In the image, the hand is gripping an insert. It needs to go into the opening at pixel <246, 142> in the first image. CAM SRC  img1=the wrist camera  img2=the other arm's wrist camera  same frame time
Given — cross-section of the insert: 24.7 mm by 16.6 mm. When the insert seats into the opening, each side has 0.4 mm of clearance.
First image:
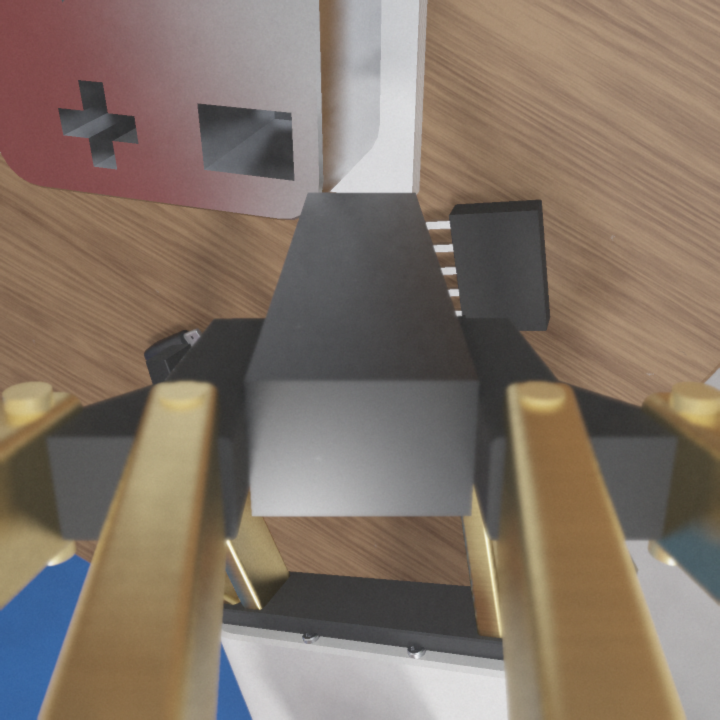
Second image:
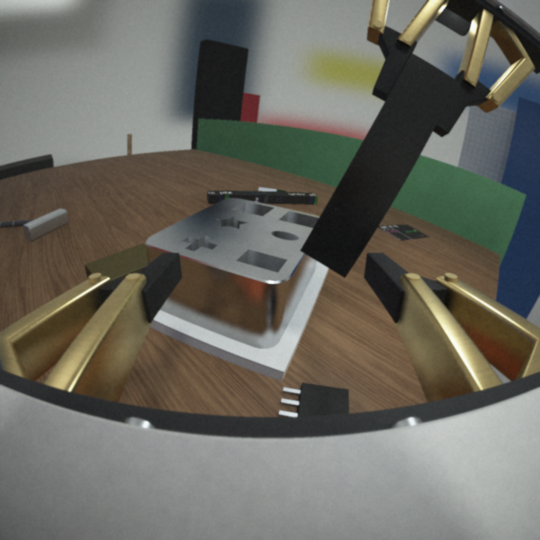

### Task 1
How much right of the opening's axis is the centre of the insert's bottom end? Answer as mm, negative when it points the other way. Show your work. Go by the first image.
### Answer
Tip at (361, 228), opening at (246, 142)
Gap along the axis ≈ 16.0 mm
Pushed straight in, it lands at (381, 203)
Its miss has a component of 134.9 px right
Scale that way ≈ 3.77 px/mm
Offset = 134.9 / 3.77 = 35.8 mm
=> 35.8

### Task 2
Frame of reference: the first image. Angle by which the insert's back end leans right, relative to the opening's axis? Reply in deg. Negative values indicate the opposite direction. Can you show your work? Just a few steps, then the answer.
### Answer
Tip at (361, 228)
50 mm back along its center line: (361, 291)
If it were straight, that would be at (277, 334)
The difference has a component of 80.0 px right
At about 5.26 px/mm, that's 80.0 / 5.26 = 15.2 mm
Its back end leans asin(15.2 / 50) = 18° that way, so its tip points left
=> 18

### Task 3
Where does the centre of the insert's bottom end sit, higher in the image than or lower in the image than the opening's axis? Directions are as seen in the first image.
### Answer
lower

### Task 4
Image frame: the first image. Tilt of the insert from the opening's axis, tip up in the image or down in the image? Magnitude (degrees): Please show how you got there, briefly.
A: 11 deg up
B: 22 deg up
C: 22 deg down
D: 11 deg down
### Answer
Tip at (361, 228)
50 mm back along its center line: (361, 291)
If it were straight, that would be at (277, 334)
The difference has a component of 47.6 px up in the image
At about 4.82 px/mm, that's 47.6 / 4.82 = 9.9 mm
Its back end leans asin(9.9 / 50) = 11° that way, so its tip points down in the image
=> D

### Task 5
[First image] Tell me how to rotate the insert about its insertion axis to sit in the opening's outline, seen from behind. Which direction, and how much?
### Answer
Clockwise, 2 degrees

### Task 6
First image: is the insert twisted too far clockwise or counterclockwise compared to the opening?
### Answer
counterclockwise
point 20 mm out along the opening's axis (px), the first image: (209, 168)
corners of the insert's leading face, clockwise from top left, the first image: (307, 192), (415, 192), (413, 262), (309, 263)
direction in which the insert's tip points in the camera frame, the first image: [0.00, -0.37, 0.93]
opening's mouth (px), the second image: (262, 260)
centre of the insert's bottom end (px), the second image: (324, 260)
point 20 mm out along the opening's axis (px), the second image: (265, 228)
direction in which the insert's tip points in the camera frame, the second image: [-0.46, 0.81, 0.36]
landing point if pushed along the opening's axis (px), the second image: (317, 287)
